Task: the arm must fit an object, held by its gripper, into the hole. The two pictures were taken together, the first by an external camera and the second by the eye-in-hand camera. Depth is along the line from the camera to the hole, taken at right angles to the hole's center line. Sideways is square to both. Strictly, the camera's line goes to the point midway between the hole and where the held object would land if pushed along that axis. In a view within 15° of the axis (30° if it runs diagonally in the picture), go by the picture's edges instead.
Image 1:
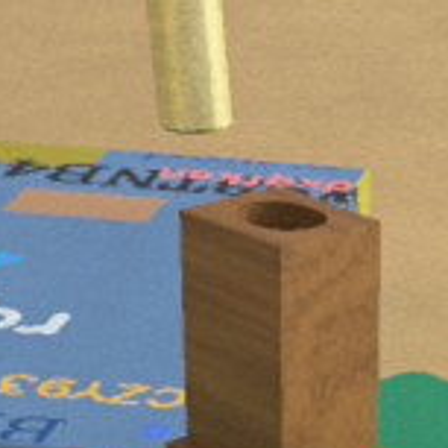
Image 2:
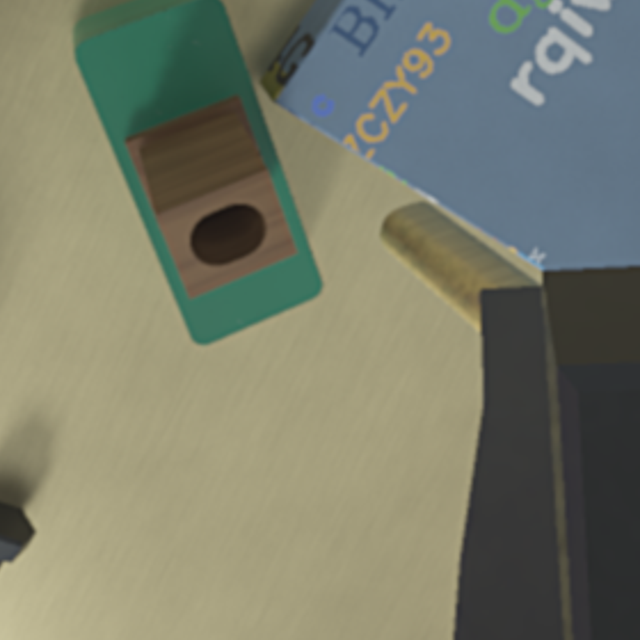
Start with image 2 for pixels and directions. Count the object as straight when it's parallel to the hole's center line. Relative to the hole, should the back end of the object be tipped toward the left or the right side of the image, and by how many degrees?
Toward the left side, 7 degrees
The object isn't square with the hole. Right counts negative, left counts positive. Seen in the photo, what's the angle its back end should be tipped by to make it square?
7°
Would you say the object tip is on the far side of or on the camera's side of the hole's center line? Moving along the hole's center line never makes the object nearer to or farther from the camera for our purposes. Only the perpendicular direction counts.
Far side
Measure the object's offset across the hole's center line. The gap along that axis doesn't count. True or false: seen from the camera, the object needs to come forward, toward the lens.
True
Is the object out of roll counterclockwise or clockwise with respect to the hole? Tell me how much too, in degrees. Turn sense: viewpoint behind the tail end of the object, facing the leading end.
11° clockwise
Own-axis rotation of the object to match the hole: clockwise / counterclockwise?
Counterclockwise
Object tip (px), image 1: [196, 129]
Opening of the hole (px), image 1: [279, 215]
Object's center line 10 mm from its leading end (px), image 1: [188, 55]
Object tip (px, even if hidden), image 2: [407, 225]
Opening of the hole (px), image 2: [228, 234]
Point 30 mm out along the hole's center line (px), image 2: [263, 321]
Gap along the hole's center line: 3.1 mm
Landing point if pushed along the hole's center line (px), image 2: [402, 218]
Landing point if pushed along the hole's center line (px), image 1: [196, 150]
